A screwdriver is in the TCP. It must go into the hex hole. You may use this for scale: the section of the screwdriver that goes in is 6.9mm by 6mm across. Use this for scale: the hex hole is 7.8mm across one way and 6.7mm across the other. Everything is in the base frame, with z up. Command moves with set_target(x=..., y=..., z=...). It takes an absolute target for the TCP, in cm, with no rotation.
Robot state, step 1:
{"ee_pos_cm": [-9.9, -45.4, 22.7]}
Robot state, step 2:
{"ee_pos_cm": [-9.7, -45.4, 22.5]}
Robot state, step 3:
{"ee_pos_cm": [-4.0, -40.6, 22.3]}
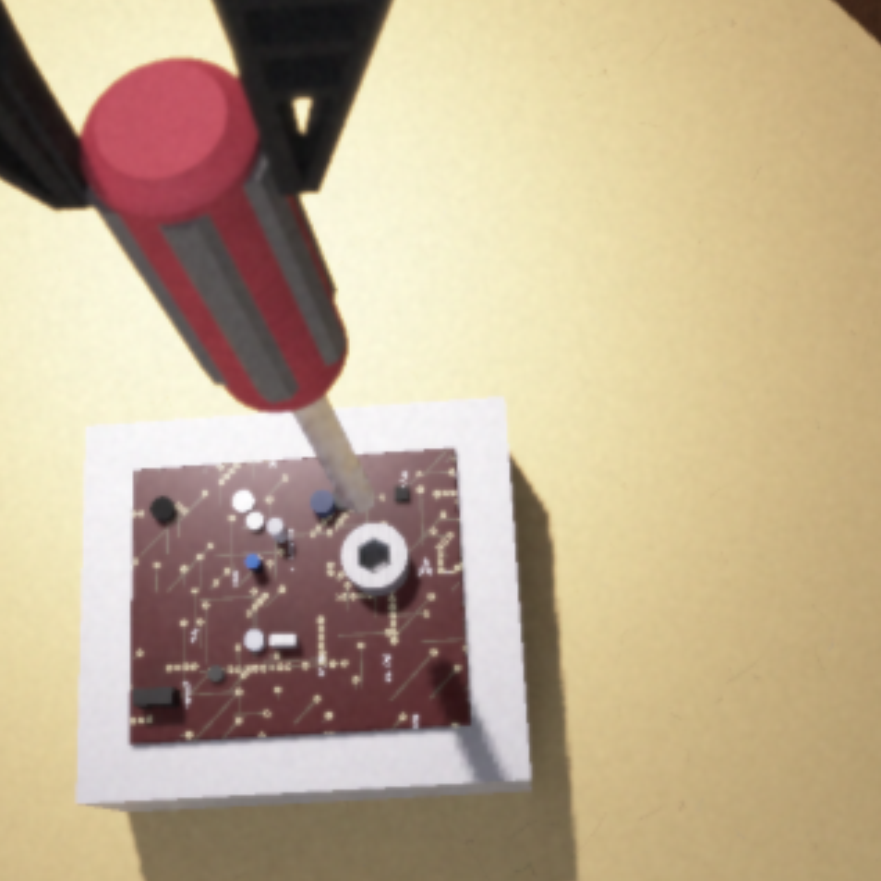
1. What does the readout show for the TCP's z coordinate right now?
22.3
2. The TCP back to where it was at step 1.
set_target(x=-9.9, y=-45.4, z=22.7)
